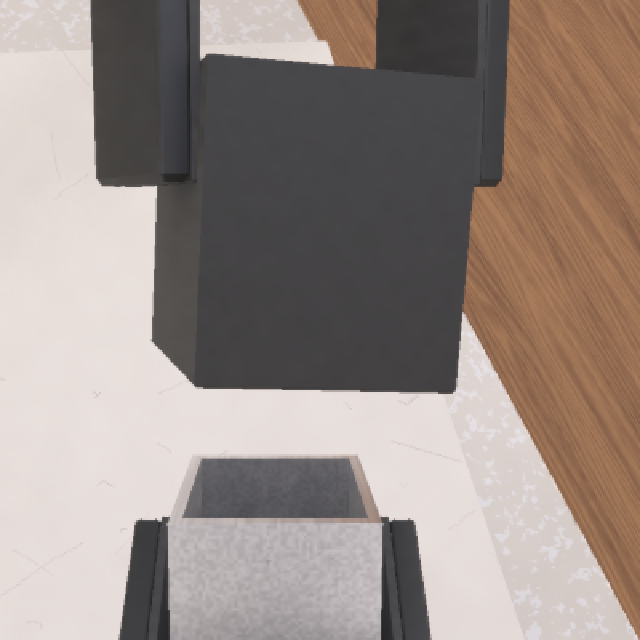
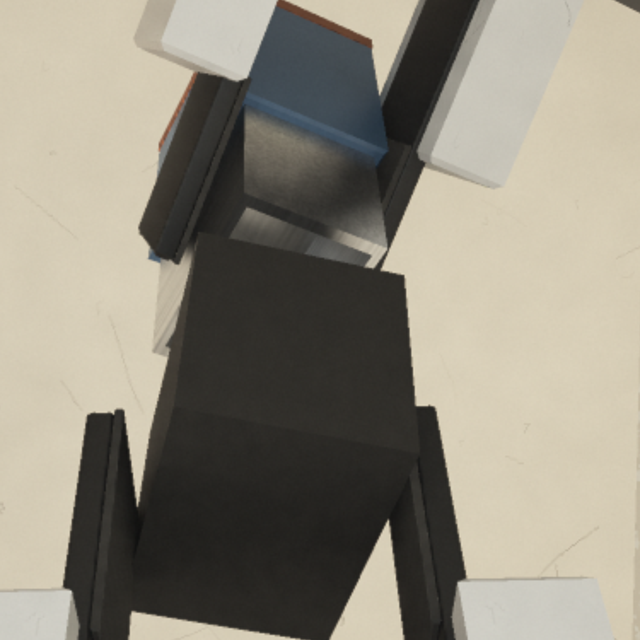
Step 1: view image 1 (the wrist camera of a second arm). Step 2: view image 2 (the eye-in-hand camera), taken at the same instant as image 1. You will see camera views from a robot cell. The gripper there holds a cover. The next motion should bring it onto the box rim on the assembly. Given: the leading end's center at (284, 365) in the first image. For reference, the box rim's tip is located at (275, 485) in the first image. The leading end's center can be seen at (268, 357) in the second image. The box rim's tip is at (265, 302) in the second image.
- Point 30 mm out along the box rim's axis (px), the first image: (275, 237)
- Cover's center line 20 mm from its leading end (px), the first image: (294, 192)
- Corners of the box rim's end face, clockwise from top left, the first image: (192, 455), (358, 455), (382, 523), (167, 523)
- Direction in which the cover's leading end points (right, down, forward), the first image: [-0.05, 0.98, 0.18]
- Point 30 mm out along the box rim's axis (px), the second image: (267, 453)
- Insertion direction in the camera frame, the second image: [-0.01, -0.67, 0.74]
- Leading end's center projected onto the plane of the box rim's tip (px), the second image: (267, 286)
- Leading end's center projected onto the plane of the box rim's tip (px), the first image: (284, 491)

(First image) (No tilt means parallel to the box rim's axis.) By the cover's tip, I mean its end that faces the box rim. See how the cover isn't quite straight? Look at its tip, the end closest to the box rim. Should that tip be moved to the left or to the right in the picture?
Right

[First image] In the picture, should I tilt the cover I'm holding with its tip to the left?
No

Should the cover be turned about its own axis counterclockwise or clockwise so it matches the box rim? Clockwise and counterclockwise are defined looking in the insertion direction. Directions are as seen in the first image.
Clockwise

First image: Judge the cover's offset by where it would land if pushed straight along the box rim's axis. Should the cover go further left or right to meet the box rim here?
left

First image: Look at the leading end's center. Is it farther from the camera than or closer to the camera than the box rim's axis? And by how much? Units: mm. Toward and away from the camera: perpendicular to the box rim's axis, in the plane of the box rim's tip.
3 mm closer

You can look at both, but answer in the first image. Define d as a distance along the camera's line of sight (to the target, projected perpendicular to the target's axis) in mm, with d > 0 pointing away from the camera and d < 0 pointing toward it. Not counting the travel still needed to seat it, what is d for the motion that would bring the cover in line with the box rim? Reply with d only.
3

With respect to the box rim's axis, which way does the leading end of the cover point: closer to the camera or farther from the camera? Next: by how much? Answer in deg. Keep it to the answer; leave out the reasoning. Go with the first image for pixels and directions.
0.2° closer

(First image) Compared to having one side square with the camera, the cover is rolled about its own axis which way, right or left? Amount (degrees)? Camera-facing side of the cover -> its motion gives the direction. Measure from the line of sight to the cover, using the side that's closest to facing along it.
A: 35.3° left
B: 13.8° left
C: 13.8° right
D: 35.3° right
C

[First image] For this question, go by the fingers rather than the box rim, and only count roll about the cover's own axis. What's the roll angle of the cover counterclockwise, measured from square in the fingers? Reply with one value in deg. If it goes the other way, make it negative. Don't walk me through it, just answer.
-13.8
